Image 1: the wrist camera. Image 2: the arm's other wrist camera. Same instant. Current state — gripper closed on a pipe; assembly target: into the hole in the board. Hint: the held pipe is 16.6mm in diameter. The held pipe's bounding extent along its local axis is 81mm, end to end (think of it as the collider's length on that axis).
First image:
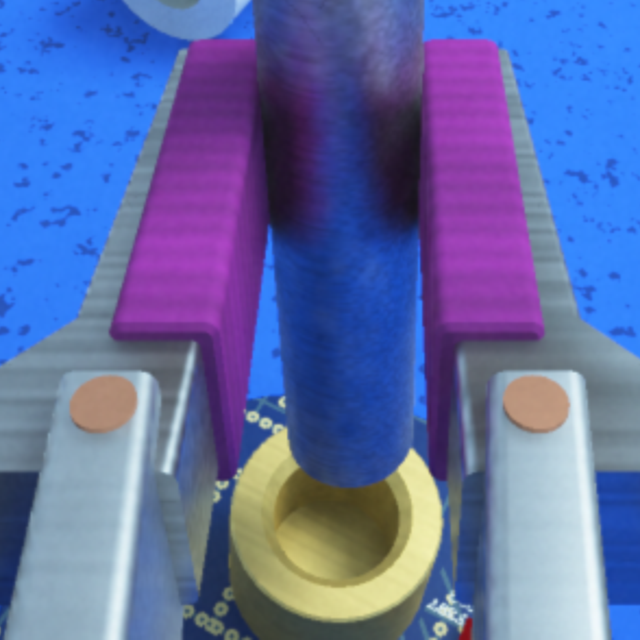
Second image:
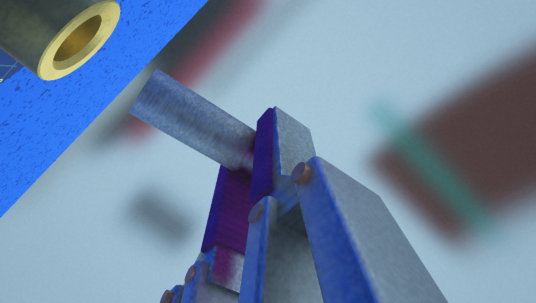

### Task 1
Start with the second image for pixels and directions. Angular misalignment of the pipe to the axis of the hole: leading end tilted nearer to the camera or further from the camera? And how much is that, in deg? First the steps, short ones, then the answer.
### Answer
Leading end at [143, 90]
30 mm back along its center line: [224, 139]
If it were straight, that would be at [216, 151]
The difference has a component of 0.7 px further from the camera
At about 0.48 px/mm, that's 0.7 / 0.48 = 1.5 mm
Its tail end leans asin(1.5 / 30) = 3° that way, so its leading end points nearer to the camera
Final answer: Nearer, 3°
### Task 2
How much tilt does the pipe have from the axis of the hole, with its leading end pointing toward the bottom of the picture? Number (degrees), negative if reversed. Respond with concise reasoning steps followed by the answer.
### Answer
Leading end at [143, 90]
30 mm back along its center line: [224, 139]
If it were straight, that would be at [216, 151]
The difference has a component of 14.4 px toward the top of the picture
At about 2.91 px/mm, that's 14.4 / 2.91 = 4.9 mm
Its tail end leans asin(4.9 / 30) = 9° that way, so its leading end points toward the bottom of the picture
Final answer: 9
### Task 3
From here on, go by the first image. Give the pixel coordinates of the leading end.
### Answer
[350, 432]
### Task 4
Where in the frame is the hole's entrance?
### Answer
[337, 509]
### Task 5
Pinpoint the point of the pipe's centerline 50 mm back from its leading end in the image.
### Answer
[342, 130]
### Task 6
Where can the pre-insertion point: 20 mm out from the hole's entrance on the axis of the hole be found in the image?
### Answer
[350, 439]
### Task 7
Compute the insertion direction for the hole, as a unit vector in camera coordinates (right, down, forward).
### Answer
[-0.11, 0.73, 0.67]
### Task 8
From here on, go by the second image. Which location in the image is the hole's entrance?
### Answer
[83, 42]
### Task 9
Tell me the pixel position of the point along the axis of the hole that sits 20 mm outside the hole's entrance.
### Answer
[140, 89]
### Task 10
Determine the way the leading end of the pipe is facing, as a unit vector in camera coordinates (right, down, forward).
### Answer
[-0.79, -0.50, -0.35]
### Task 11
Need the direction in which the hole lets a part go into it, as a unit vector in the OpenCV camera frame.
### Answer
[-0.71, -0.64, -0.29]
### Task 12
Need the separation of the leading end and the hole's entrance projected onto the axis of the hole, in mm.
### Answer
20.8 mm
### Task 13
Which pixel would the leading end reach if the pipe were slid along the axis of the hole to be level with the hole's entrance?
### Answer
[84, 41]
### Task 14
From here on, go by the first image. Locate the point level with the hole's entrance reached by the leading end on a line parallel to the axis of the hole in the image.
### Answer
[337, 506]
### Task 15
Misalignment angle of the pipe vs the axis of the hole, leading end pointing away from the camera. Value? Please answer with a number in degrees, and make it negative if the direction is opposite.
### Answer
-7
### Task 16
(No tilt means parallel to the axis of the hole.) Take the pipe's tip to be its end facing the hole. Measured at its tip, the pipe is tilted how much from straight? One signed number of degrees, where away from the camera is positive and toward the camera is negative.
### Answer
-7°
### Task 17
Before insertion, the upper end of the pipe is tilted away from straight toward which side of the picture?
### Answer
Left
